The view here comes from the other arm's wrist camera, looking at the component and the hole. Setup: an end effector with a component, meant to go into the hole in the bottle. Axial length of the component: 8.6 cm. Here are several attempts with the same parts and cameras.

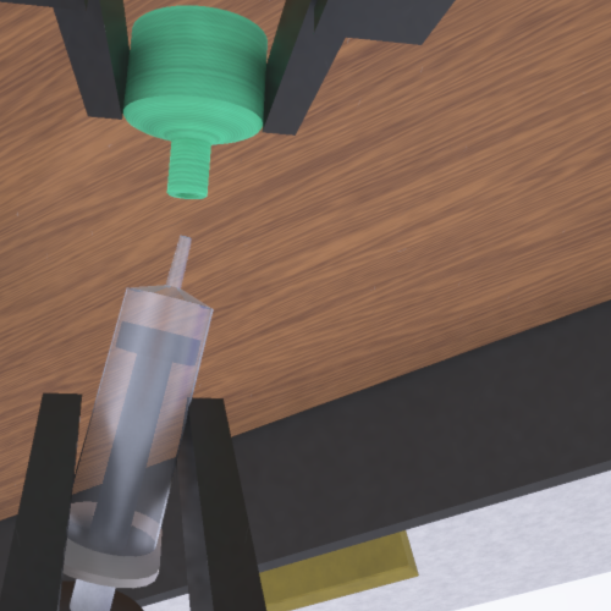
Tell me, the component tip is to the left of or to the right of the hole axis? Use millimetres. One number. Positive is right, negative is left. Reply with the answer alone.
0.6
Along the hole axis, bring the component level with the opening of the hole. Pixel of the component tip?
[189, 196]

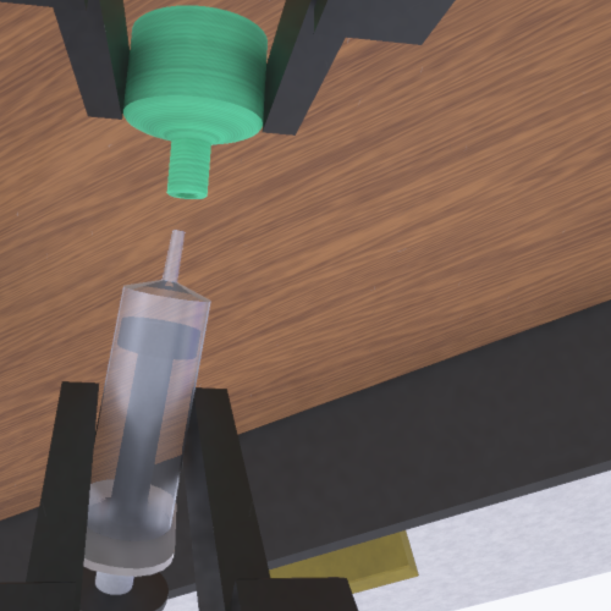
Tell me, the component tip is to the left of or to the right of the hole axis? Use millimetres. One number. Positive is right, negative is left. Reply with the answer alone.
-1.2
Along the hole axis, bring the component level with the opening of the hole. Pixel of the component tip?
[182, 195]

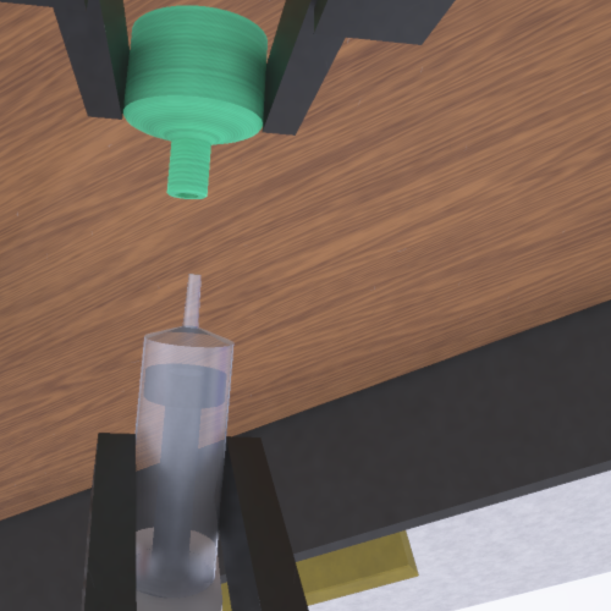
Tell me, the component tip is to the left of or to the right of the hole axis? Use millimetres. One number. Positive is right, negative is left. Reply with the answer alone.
3.6
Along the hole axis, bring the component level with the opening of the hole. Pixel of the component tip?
[201, 196]

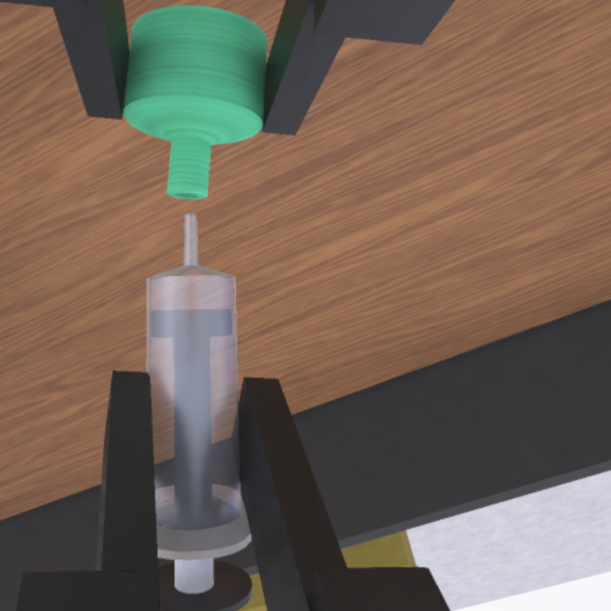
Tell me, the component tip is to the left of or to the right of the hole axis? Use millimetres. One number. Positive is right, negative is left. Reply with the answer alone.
1.3
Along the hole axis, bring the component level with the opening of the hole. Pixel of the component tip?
[192, 196]

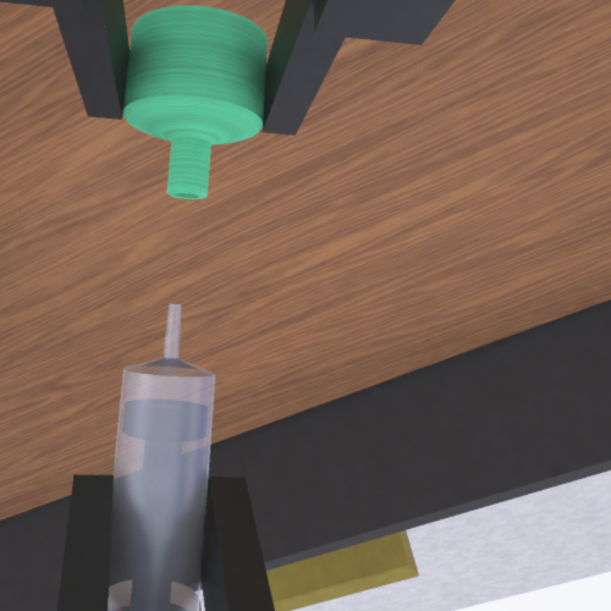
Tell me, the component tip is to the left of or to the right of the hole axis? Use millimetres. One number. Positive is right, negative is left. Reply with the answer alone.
-0.6
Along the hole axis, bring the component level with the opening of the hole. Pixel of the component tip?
[184, 195]

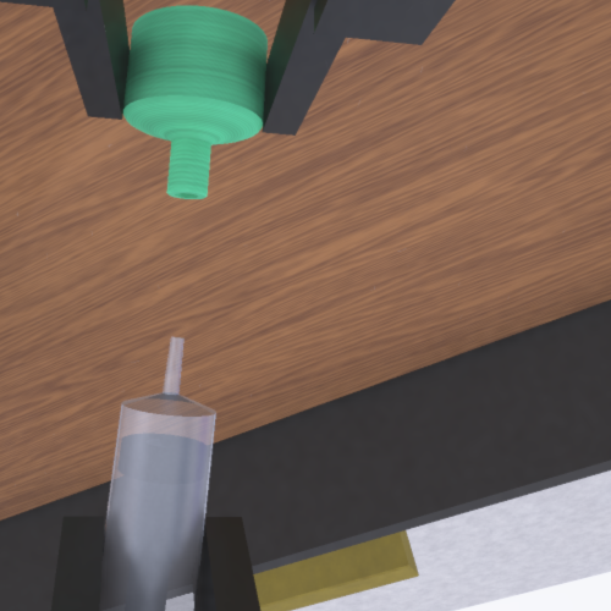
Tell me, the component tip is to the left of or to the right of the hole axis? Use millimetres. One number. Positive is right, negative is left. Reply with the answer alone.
0.6
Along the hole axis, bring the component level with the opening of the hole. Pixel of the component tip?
[189, 193]

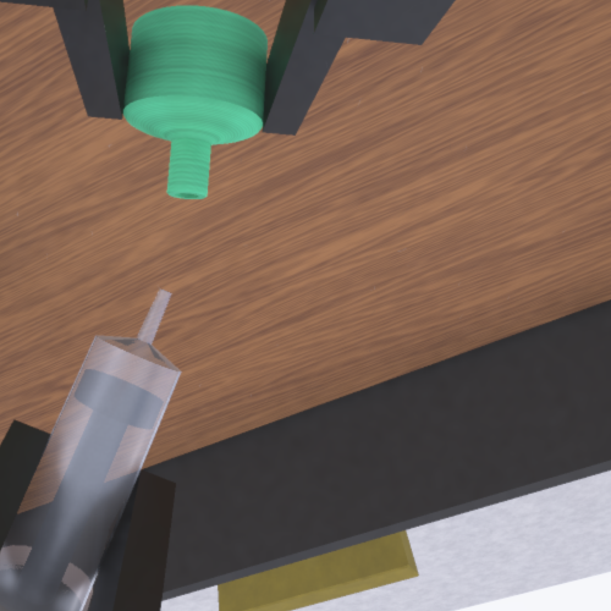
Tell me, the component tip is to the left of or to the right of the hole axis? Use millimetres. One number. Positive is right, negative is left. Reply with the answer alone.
-3.2
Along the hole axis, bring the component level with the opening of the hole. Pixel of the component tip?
[174, 193]
